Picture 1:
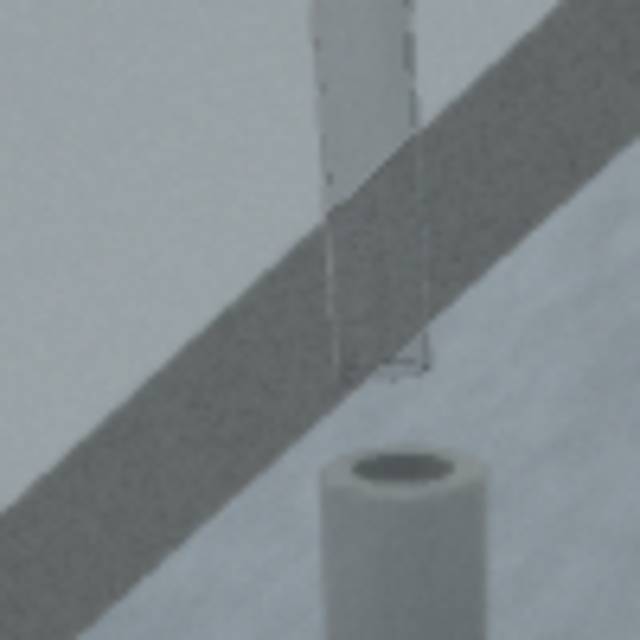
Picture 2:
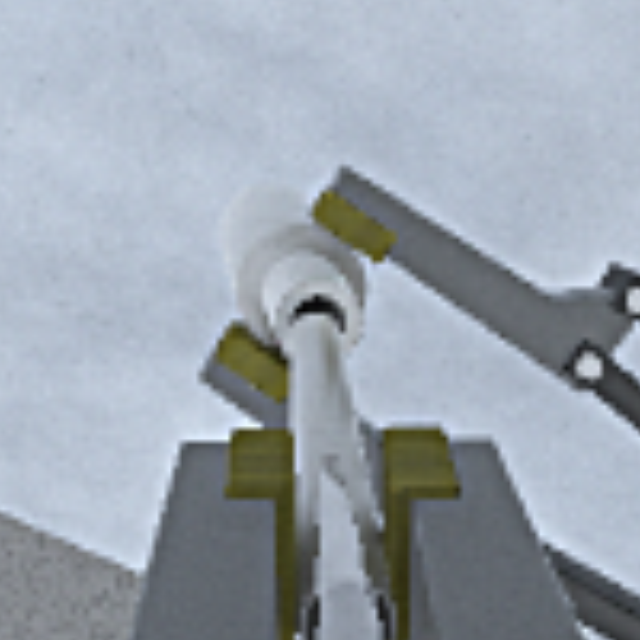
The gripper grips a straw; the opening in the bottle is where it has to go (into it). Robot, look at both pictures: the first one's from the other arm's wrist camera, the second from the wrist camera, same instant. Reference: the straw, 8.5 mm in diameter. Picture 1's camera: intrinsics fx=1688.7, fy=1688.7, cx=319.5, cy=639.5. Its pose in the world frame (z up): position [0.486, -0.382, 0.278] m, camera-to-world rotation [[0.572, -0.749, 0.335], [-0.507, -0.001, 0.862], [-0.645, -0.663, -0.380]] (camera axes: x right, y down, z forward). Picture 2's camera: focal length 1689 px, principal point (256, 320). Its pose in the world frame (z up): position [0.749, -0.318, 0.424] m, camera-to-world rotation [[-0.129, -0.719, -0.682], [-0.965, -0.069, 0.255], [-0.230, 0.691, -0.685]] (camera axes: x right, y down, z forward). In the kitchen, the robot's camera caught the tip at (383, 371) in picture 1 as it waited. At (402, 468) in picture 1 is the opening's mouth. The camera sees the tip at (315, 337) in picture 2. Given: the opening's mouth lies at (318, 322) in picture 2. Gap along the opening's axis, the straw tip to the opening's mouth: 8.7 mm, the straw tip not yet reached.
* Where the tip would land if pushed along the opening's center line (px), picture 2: (310, 328)
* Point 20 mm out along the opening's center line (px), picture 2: (330, 344)
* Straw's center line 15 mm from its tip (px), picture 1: (372, 196)
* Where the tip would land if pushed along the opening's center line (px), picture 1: (385, 466)
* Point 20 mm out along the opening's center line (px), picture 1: (399, 241)

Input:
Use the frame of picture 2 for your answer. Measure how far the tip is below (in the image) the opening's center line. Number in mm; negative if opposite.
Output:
0.9

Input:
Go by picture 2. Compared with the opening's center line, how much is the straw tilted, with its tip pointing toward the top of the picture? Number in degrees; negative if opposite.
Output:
0
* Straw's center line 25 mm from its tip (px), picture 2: (318, 367)

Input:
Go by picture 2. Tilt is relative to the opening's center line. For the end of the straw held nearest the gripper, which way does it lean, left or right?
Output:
left

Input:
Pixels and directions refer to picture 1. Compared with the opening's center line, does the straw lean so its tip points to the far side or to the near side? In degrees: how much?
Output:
Near side, 3°
